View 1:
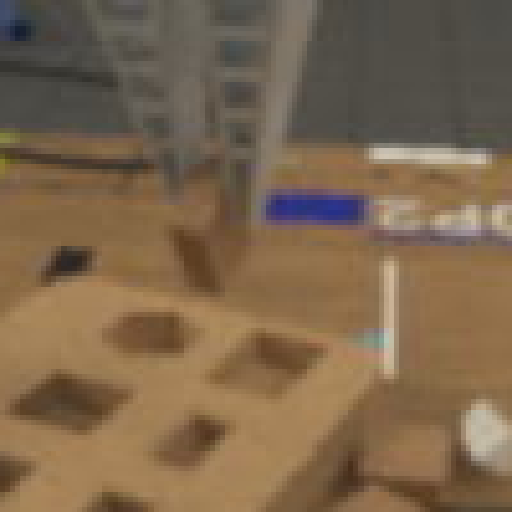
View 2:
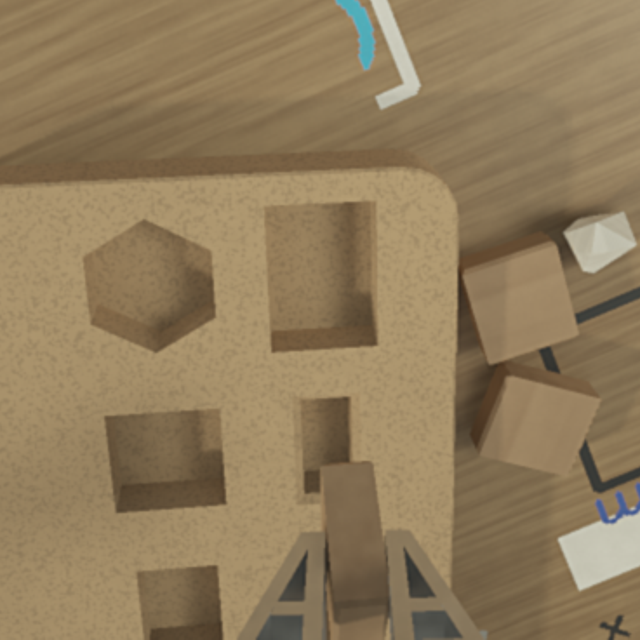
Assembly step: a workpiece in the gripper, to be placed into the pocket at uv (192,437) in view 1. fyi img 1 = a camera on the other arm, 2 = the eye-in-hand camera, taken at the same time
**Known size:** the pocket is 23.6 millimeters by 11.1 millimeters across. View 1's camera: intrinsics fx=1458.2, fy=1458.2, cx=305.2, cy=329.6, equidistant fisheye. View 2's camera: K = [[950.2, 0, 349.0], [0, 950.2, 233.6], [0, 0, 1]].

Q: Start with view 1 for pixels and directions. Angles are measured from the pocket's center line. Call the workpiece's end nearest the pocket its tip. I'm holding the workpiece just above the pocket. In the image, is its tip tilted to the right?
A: Yes
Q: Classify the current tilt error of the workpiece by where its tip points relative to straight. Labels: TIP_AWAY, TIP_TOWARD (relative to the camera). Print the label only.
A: TIP_AWAY
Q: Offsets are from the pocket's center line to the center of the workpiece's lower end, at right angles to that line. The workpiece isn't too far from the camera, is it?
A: Yes, it is.
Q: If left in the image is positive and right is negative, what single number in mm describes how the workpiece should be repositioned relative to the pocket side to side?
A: +8.0 mm
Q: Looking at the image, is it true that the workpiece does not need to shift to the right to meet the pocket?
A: Yes
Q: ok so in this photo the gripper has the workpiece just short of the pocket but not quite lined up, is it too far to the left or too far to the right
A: too far to the right
